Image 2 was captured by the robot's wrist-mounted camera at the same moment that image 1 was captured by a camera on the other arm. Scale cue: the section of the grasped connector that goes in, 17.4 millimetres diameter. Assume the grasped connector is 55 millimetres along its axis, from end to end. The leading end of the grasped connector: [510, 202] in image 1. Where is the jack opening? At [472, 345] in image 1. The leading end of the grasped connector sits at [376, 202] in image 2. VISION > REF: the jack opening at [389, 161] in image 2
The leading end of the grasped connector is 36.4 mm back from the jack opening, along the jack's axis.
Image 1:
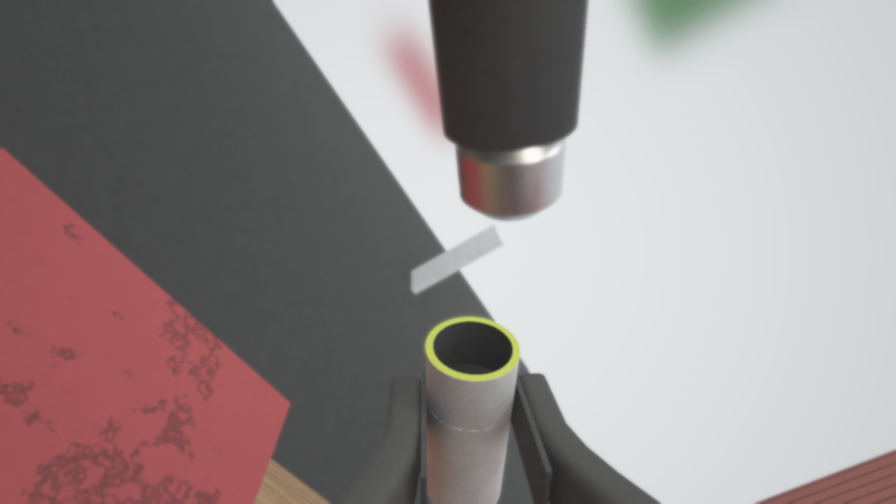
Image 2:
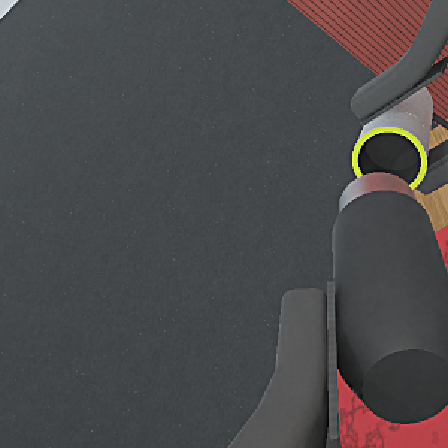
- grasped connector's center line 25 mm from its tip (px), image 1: [507, 46]
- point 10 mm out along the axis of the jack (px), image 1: [475, 309]
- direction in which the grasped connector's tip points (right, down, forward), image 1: [0.11, 0.79, 0.60]
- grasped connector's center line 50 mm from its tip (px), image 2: [404, 363]
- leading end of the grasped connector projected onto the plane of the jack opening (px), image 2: [393, 142]
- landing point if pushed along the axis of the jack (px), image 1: [493, 359]

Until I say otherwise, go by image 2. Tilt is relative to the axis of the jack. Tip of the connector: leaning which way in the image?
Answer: Left

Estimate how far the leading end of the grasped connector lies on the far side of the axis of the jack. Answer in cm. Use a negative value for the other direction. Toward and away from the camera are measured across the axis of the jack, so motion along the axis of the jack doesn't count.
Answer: -0.61

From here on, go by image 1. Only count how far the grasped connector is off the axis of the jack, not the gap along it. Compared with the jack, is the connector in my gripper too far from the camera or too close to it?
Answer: It's too close to the camera.

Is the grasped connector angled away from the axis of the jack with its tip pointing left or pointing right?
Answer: right

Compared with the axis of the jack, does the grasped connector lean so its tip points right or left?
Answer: right

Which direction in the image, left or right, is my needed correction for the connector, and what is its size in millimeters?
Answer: Left, 4.9 mm

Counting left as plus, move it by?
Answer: 4.9 mm
